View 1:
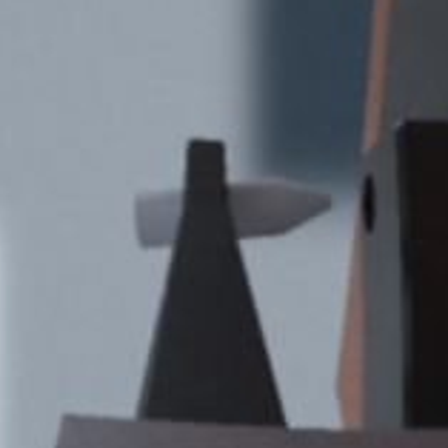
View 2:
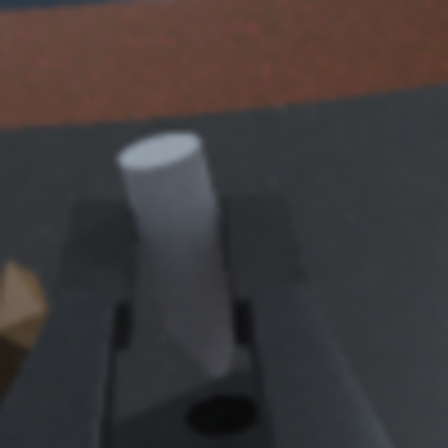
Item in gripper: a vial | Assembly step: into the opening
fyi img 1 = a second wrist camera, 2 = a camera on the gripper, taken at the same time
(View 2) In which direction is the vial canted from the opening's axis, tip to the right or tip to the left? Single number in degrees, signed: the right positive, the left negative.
6

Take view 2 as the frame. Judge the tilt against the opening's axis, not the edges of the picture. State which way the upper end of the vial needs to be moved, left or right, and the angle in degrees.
Right, 6 degrees

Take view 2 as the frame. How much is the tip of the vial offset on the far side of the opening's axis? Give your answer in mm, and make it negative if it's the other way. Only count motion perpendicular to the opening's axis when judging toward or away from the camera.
2

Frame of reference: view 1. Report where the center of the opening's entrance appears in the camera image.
[368, 204]

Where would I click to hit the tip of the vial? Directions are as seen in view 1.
[331, 201]

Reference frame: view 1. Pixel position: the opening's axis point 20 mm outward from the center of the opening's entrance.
[277, 204]

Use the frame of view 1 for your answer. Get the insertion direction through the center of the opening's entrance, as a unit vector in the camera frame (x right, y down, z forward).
[1.00, -0.01, 0.00]

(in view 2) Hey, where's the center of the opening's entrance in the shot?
[224, 414]

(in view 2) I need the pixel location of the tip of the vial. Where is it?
[218, 371]

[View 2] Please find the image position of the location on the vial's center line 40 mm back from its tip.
[162, 162]

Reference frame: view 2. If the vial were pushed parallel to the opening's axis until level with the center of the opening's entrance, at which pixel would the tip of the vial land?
[223, 409]

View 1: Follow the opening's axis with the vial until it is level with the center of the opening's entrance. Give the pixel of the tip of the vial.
[367, 201]

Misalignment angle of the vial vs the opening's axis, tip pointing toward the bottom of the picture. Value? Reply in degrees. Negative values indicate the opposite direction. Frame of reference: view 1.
-5

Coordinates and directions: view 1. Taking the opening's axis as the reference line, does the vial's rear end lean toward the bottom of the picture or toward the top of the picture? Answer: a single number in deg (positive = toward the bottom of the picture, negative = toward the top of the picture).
5

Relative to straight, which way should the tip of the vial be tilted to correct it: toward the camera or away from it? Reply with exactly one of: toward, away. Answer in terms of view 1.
away

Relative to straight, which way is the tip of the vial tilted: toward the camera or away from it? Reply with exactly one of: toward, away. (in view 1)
toward
